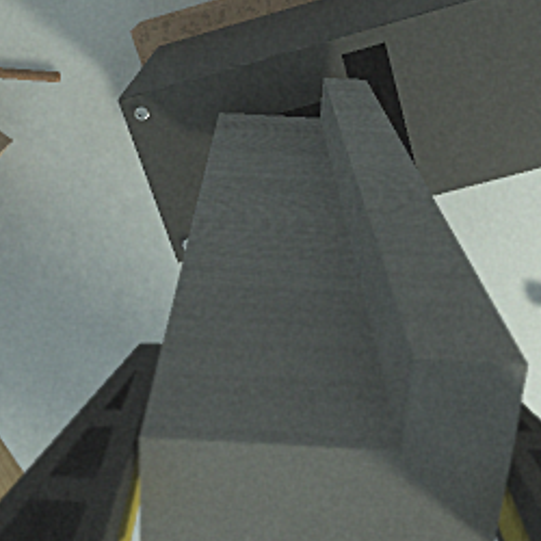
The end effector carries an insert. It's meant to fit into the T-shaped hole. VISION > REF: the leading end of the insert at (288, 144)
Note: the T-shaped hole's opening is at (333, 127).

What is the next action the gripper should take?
Twist the insert 19.4° anticlockwise, as seen from its tail end. Move the insert 1.30 cm to the right. Then slide it straight in.
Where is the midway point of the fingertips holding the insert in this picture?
(307, 363)
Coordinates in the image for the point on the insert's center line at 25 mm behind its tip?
(291, 181)
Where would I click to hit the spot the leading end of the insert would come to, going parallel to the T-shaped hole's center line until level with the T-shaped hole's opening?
(288, 136)
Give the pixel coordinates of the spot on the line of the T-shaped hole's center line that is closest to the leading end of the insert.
(335, 135)
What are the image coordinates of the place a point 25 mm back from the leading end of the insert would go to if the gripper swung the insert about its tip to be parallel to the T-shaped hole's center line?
(292, 181)
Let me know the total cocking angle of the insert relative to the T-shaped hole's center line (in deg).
0.5
